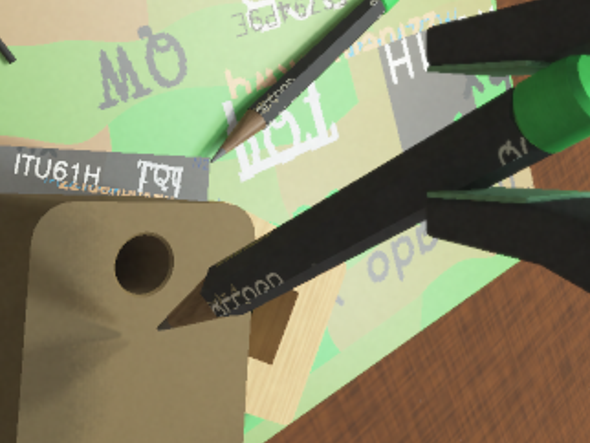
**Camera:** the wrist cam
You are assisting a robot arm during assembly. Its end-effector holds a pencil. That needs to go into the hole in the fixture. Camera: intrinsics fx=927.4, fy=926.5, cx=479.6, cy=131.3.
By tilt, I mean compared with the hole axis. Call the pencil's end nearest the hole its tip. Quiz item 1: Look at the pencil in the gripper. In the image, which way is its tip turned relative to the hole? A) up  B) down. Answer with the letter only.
B
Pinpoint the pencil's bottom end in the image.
[159, 328]
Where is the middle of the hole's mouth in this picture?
[144, 264]
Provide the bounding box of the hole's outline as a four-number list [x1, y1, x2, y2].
[116, 235, 171, 294]
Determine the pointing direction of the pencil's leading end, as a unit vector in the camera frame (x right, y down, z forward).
[-0.70, 0.40, 0.59]
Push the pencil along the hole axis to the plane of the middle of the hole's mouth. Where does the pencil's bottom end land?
[143, 324]
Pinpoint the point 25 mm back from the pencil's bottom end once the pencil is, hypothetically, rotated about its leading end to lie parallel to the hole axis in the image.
[240, 349]
